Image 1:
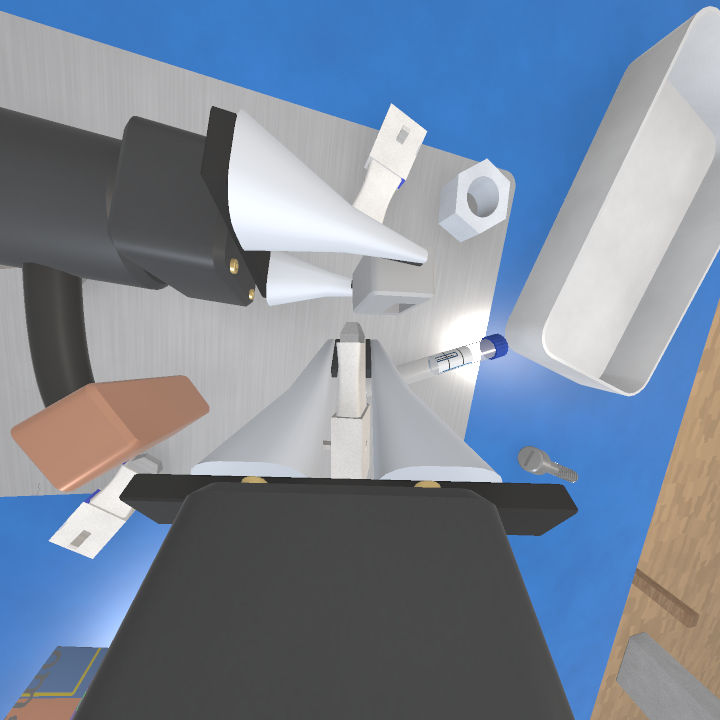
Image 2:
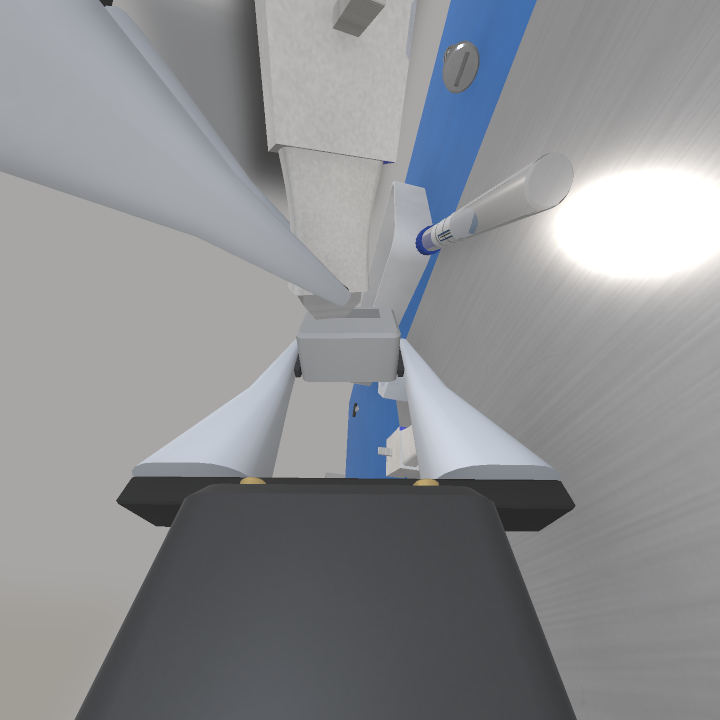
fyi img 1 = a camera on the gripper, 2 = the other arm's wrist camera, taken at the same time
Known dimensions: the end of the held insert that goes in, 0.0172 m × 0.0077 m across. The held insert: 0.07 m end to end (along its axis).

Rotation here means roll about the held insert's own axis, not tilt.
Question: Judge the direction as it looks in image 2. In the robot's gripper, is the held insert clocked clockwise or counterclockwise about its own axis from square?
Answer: Counterclockwise

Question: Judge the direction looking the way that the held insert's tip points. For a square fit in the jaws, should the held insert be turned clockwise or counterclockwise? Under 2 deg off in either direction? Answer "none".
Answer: Clockwise

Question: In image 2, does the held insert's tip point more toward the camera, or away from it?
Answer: Away

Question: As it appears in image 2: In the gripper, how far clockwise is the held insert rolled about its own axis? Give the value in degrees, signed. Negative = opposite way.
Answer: -9
